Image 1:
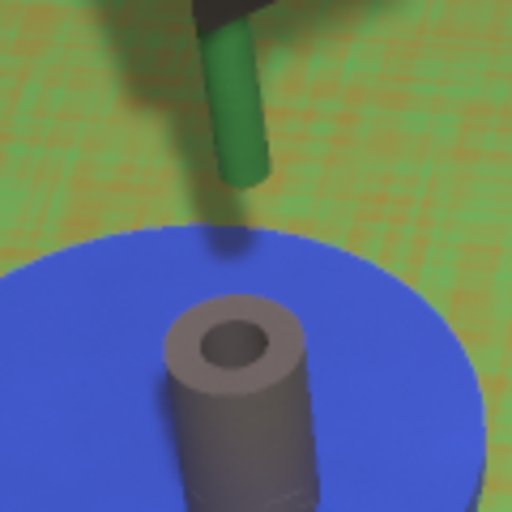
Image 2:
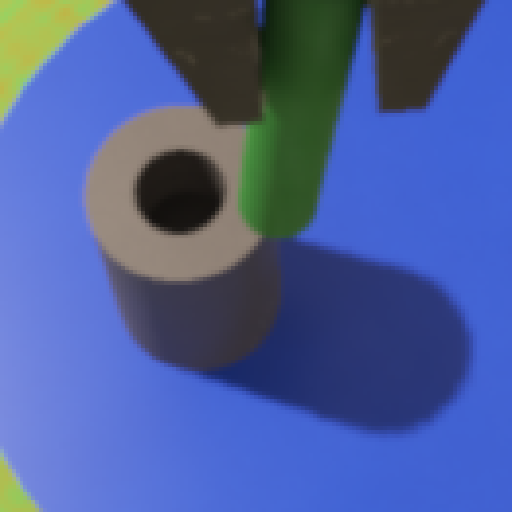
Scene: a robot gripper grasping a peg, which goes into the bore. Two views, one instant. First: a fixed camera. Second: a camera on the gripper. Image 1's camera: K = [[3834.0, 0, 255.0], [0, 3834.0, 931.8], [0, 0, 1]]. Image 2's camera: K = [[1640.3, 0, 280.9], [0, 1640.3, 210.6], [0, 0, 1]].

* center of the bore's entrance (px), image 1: (233, 344)
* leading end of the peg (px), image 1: (246, 176)
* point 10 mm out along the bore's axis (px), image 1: (228, 297)
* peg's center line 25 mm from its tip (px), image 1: (225, 39)
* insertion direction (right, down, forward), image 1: [0.08, 0.60, 0.80]
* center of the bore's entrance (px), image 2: (179, 191)
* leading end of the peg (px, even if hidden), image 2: (277, 205)
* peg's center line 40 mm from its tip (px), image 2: (312, 8)
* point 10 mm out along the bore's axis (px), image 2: (172, 154)
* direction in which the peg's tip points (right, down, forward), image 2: [-0.07, 0.38, 0.92]
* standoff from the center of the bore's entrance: 20.4 mm
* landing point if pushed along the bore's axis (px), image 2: (281, 275)
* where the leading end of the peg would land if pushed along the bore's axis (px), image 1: (257, 274)
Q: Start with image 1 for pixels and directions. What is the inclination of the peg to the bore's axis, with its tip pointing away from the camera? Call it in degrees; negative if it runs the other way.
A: -5
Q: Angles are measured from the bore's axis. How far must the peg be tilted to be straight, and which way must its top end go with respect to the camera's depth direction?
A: 5 degrees, top end toward the camera
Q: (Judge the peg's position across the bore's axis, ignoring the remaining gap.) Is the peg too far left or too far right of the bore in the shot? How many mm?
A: Right, 4.9 mm
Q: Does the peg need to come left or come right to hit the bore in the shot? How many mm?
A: Left, 4.9 mm
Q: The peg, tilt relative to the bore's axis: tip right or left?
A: right
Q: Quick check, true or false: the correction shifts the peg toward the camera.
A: True
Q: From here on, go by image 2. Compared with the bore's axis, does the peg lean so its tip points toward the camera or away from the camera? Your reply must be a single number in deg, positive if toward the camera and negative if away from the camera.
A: -1
